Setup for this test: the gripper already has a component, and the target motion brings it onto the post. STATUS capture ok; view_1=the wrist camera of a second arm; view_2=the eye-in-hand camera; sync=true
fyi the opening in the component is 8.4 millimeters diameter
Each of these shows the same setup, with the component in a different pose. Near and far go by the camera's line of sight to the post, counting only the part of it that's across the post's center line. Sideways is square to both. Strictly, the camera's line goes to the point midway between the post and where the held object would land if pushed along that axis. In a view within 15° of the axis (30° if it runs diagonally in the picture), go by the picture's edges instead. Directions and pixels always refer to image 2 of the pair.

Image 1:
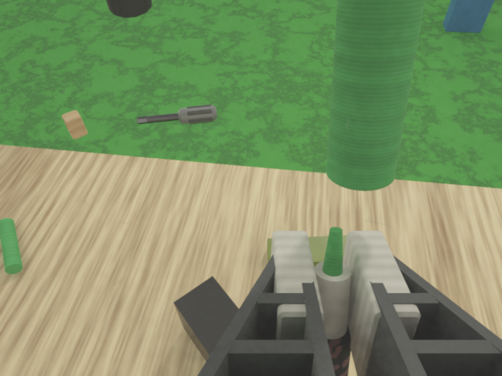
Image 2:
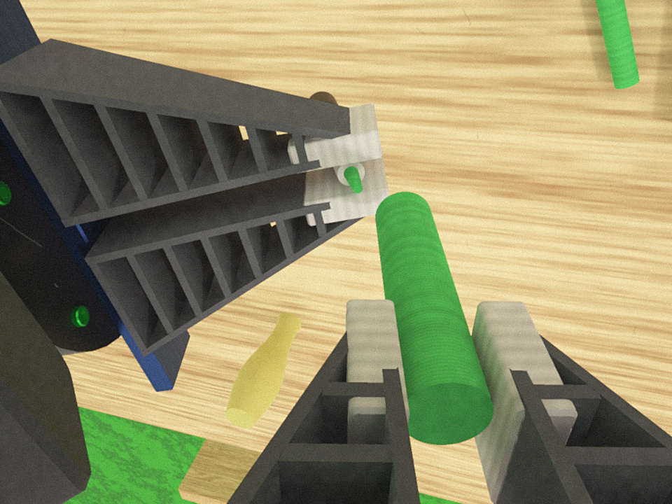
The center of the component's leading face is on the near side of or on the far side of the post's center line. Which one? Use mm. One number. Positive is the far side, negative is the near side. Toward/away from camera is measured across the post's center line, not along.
6.8

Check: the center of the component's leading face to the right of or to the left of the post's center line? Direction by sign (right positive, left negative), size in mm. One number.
5.9
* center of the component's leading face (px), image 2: (403, 216)
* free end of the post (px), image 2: (358, 189)

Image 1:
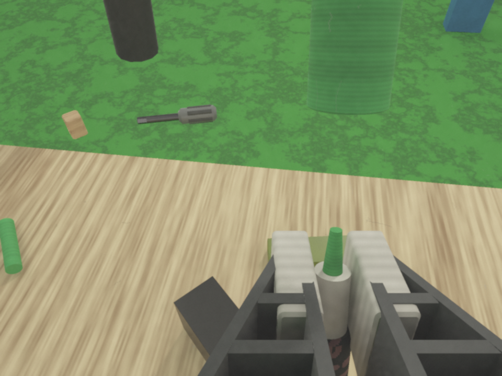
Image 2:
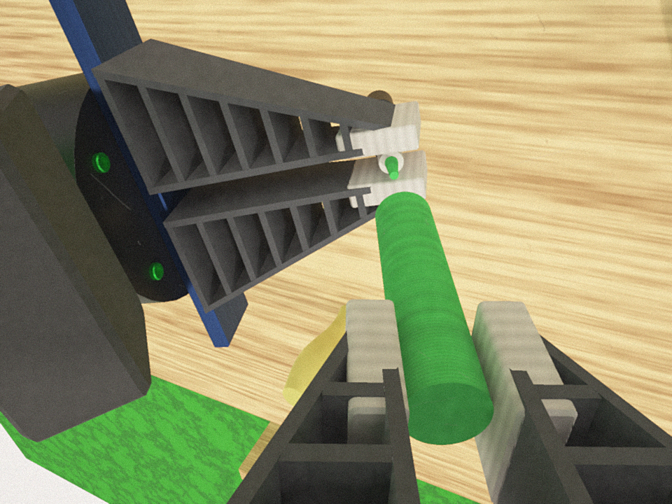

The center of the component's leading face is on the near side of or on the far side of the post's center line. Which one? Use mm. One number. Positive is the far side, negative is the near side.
0.0

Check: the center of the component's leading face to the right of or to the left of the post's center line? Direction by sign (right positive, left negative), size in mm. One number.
0.0
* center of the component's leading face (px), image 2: (403, 216)
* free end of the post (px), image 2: (394, 175)

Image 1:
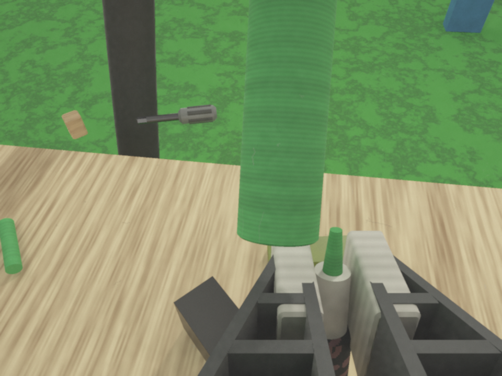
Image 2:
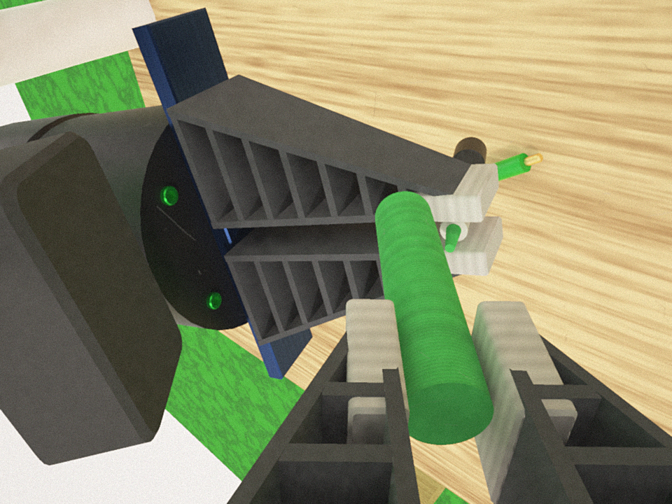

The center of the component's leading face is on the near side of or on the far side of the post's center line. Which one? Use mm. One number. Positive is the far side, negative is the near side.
-6.5

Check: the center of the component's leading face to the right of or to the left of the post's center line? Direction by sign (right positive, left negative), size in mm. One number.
-11.4
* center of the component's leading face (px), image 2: (403, 216)
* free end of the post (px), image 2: (449, 248)
